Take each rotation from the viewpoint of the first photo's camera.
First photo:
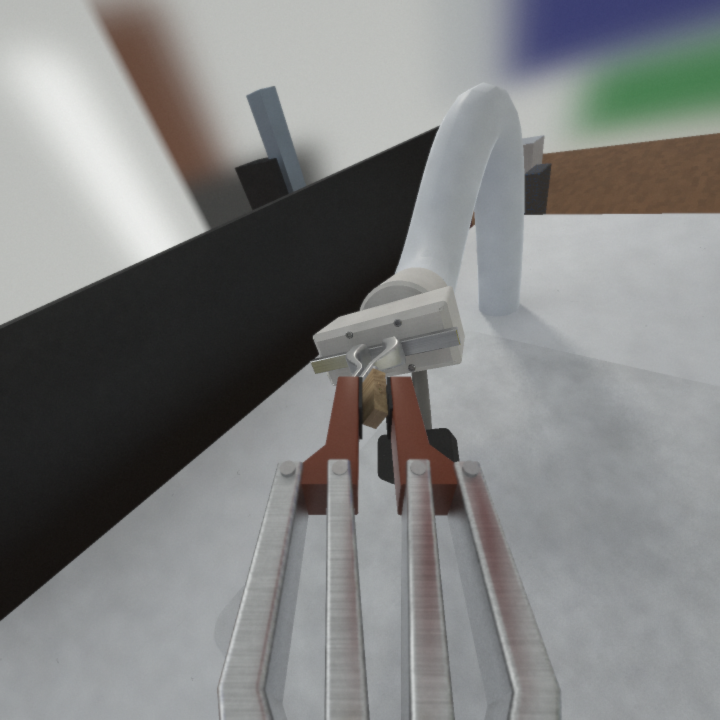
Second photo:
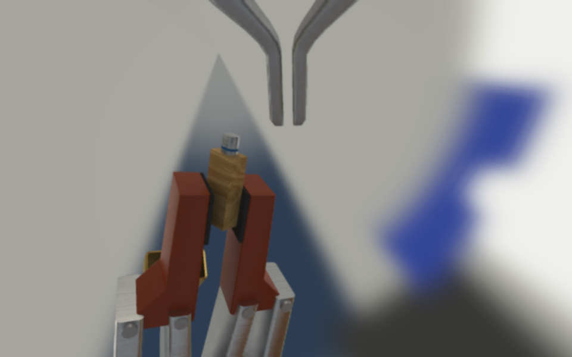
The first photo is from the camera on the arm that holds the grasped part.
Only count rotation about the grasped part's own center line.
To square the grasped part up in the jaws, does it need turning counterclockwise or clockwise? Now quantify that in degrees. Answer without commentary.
28° counterclockwise
